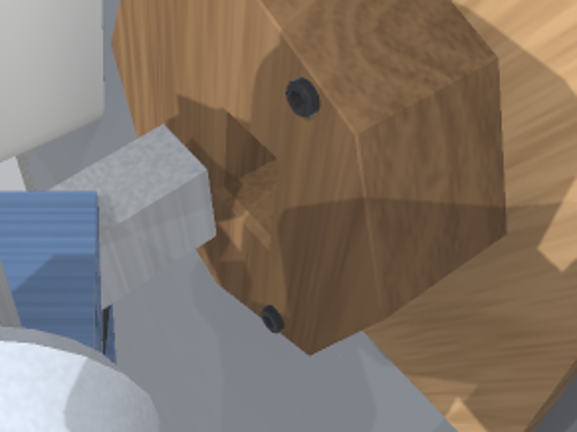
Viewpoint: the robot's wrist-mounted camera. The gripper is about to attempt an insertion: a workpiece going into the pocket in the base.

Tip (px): [191, 180]
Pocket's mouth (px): [242, 177]
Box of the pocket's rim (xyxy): [217, 111, 272, 240]
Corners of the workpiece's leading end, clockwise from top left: [163, 123], [207, 169], [216, 235], [177, 190]
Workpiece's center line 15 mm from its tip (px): [129, 218]
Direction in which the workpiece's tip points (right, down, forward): [0.82, -0.48, 0.32]
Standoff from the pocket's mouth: 9.3 mm
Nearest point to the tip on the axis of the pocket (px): [206, 196]
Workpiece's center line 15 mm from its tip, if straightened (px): [128, 212]
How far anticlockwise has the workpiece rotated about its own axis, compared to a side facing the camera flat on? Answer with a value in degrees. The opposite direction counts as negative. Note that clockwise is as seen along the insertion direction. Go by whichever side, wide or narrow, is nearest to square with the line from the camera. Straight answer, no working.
35.2
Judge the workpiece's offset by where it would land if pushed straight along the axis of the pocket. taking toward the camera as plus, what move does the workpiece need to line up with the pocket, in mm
+3.6 mm
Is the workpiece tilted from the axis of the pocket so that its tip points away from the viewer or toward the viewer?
Toward
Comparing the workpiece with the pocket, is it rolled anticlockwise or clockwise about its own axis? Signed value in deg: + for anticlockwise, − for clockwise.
0.0
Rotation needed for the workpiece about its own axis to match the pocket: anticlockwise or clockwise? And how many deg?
0.0°
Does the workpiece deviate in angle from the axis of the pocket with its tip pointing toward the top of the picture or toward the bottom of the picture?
Up
